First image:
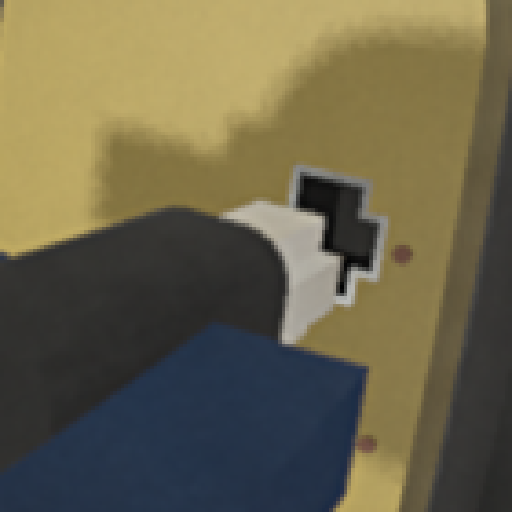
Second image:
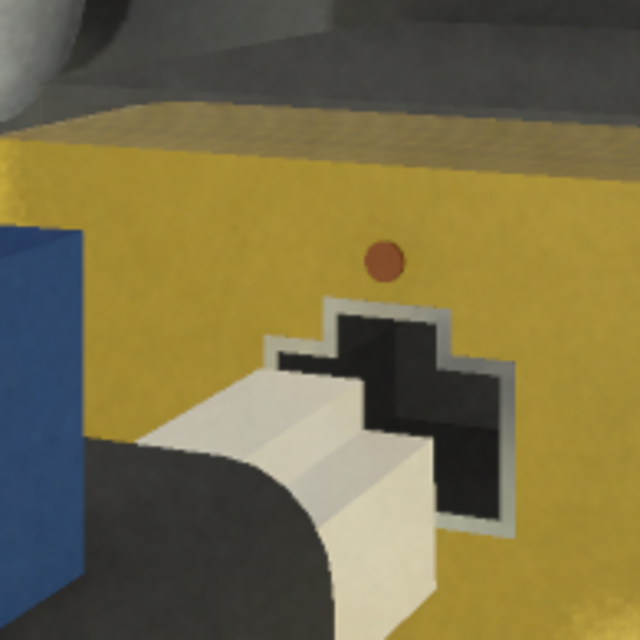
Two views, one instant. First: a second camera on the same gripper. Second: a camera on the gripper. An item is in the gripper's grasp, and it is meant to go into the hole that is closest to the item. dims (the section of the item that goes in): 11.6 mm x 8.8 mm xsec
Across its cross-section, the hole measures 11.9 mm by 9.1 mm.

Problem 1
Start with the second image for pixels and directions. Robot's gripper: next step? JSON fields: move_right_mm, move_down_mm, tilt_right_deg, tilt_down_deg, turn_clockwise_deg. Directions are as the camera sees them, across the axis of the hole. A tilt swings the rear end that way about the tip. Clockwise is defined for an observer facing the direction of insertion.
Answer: {"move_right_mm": -0.9, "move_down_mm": -0.1, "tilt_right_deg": 0, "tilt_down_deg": -3, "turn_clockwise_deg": 0}
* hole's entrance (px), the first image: [323, 235]
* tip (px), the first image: [283, 267]
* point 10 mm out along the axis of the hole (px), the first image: [286, 258]
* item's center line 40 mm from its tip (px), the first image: [10, 408]
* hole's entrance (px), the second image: [386, 433]
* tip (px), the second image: [315, 495]
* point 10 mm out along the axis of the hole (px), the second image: [296, 489]
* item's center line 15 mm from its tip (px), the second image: [146, 620]
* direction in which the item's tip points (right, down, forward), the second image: [0.42, -0.04, 0.90]
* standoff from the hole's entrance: 10.0 mm
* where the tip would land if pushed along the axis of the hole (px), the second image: [404, 438]
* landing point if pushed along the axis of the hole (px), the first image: [320, 243]
